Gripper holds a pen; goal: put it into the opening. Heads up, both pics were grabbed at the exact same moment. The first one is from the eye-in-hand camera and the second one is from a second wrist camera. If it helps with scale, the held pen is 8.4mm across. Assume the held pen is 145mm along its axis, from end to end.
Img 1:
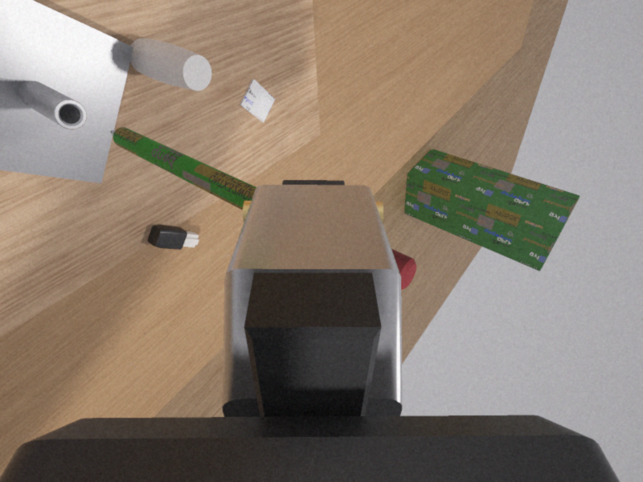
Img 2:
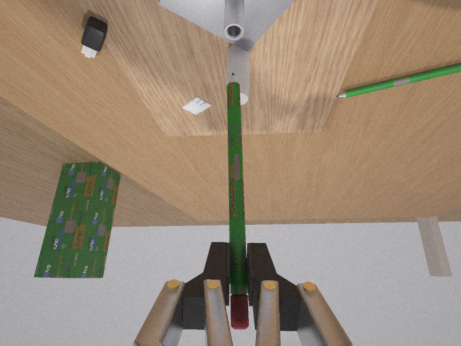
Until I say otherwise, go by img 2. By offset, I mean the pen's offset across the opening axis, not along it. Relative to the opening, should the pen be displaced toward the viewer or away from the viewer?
Toward the viewer

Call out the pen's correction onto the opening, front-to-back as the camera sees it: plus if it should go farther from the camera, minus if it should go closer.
-3.0 mm

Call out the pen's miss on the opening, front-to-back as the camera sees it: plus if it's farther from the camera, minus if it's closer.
+3.0 mm

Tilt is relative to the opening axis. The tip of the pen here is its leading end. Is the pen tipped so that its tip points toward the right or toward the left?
Its tip points toward the left.

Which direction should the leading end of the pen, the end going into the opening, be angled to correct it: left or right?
right

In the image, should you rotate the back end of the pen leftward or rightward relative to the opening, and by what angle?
Leftward, 2°
